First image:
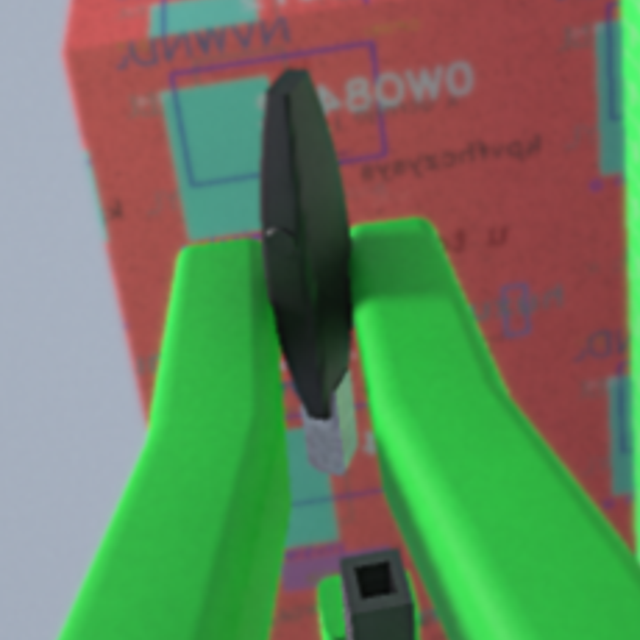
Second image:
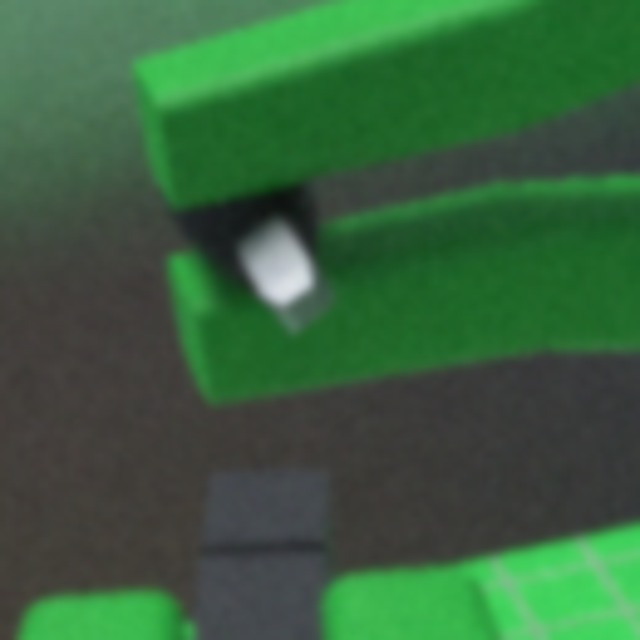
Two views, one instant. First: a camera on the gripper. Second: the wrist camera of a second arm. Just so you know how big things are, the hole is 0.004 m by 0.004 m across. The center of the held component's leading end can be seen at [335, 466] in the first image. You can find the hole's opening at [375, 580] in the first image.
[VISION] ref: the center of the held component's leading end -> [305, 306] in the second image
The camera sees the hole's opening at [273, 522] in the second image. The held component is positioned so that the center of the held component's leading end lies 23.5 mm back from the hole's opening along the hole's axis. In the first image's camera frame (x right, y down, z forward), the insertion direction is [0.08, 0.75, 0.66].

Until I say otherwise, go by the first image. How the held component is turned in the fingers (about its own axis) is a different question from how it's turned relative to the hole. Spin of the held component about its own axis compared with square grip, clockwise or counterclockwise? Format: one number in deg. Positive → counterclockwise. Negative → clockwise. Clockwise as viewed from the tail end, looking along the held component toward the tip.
-25
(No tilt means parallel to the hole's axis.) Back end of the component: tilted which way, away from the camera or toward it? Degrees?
Away from the camera, 14°
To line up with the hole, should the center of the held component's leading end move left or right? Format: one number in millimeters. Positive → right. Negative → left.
+3.1
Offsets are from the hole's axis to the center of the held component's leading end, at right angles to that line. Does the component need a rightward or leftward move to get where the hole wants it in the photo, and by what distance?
Rightward, 3.1 mm
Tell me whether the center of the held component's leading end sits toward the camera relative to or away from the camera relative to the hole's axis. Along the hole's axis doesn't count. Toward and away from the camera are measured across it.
Toward
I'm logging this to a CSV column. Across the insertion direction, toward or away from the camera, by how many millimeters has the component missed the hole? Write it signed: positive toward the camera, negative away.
1.9
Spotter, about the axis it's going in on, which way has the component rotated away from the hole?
Clockwise
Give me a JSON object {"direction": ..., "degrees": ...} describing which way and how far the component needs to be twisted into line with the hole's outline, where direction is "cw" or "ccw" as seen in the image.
{"direction": "ccw", "degrees": 30}
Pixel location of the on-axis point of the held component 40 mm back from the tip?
[288, 86]
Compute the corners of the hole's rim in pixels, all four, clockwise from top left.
[353, 567], [389, 560], [397, 593], [360, 600]
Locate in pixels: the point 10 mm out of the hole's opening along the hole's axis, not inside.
[371, 527]
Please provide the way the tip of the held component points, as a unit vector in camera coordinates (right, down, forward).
[0.11, 0.89, 0.45]
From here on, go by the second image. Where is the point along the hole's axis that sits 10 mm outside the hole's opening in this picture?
[278, 444]
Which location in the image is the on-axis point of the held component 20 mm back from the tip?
[243, 203]
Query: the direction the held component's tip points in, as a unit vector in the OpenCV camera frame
[0.20, 0.43, -0.88]
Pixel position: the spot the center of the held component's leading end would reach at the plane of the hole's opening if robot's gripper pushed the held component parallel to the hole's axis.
[295, 471]
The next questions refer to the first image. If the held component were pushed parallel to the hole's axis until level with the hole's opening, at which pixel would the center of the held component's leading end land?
[347, 598]
